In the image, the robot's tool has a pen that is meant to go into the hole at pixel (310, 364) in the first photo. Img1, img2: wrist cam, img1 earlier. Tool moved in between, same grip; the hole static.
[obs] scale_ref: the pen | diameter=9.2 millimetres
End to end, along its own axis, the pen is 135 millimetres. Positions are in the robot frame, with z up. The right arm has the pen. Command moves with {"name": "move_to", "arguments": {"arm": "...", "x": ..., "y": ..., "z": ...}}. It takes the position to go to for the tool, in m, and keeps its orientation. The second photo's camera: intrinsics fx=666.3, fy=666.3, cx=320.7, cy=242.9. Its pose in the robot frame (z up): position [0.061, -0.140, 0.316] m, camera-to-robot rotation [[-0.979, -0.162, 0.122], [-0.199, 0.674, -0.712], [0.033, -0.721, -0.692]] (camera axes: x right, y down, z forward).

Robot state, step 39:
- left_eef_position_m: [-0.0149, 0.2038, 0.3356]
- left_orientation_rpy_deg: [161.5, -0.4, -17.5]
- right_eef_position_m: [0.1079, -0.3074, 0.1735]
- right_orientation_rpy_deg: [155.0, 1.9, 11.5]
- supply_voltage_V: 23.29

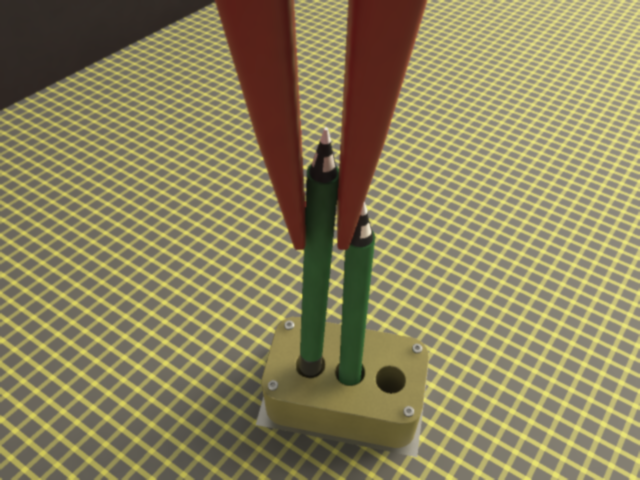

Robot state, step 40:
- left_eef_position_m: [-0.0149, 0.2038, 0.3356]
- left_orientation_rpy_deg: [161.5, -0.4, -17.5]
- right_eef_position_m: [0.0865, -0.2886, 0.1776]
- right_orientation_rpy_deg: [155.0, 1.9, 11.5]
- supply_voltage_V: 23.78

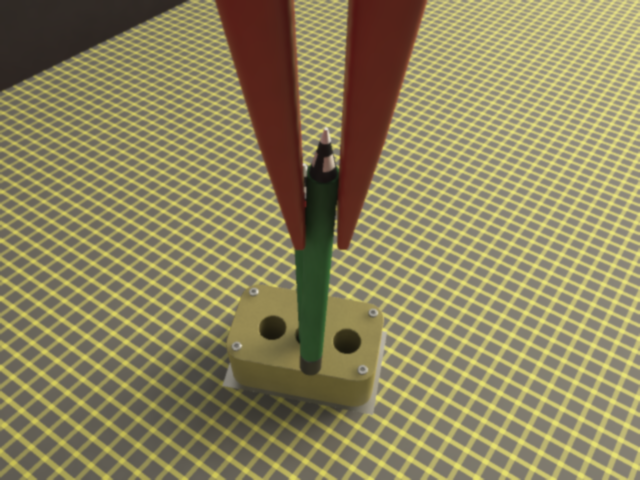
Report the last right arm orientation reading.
[155.0, 1.9, 11.5]
